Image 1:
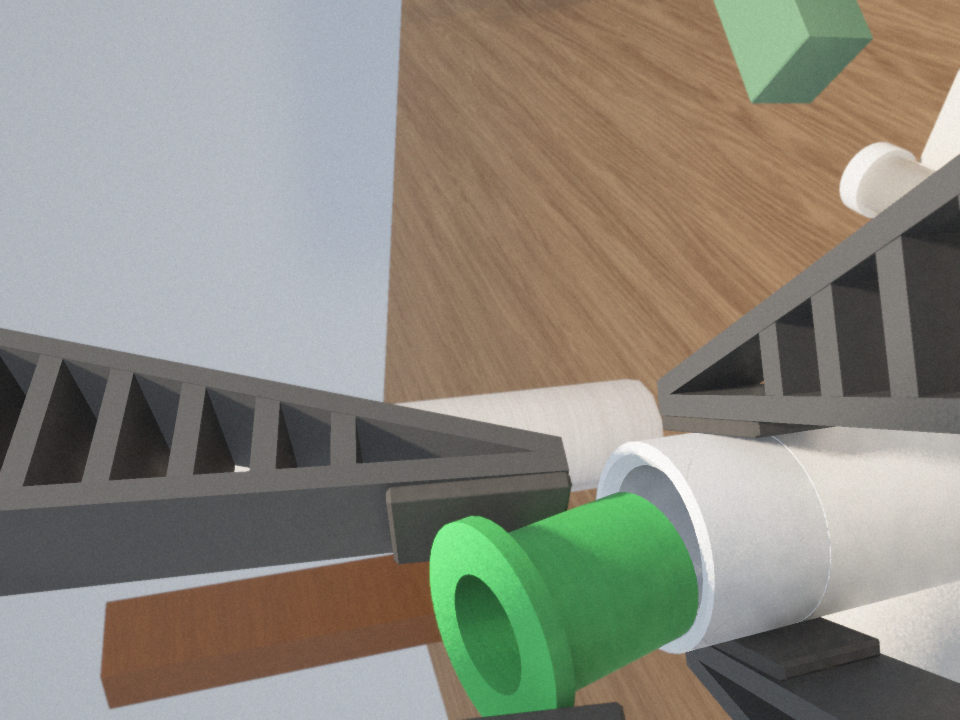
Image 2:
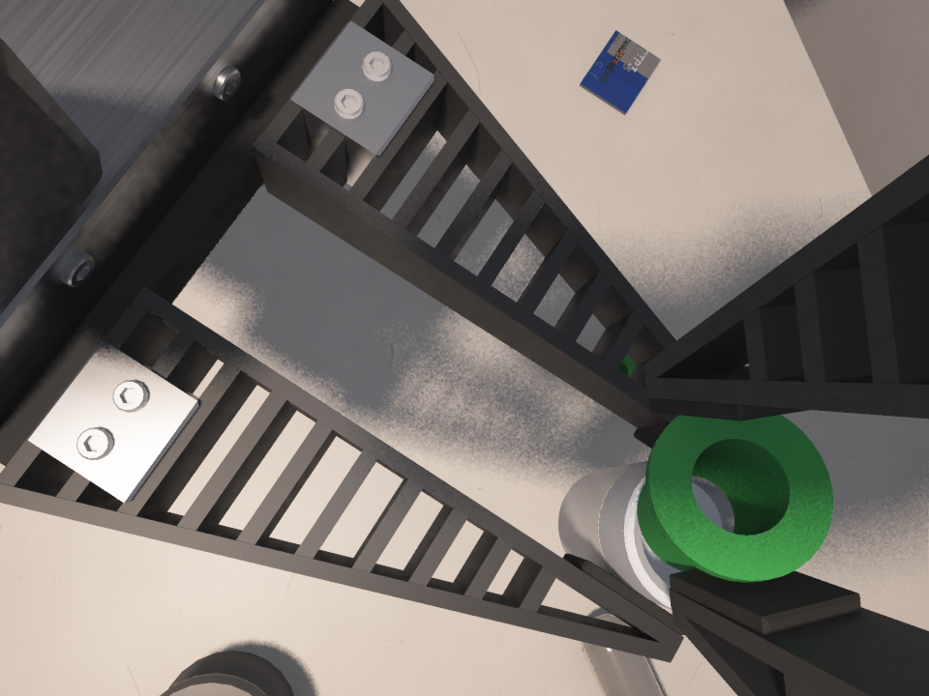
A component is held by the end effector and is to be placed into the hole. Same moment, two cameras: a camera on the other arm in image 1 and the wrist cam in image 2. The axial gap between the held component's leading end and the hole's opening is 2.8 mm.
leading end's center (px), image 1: (641, 564)
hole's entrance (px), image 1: (645, 545)
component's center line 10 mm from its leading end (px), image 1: (567, 597)
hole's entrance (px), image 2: (703, 534)
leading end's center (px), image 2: (693, 515)
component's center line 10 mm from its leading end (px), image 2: (715, 502)
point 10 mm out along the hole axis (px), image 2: (732, 536)
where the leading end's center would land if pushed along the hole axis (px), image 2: (686, 515)
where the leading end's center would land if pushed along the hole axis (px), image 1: (663, 560)
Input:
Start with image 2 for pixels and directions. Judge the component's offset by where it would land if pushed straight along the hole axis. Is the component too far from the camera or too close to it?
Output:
Too close to the camera, by 2.5 mm.
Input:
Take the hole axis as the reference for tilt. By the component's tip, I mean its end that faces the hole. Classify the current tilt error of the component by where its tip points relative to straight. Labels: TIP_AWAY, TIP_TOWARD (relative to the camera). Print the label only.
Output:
TIP_AWAY
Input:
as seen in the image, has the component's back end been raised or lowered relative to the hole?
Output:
it's been raised.
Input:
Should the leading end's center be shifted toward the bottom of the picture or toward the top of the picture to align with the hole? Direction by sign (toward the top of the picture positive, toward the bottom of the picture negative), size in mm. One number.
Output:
-2.5
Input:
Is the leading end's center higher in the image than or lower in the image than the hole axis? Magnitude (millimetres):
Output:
2.5 mm higher
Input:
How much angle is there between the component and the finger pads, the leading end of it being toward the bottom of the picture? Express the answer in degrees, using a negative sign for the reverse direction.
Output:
22
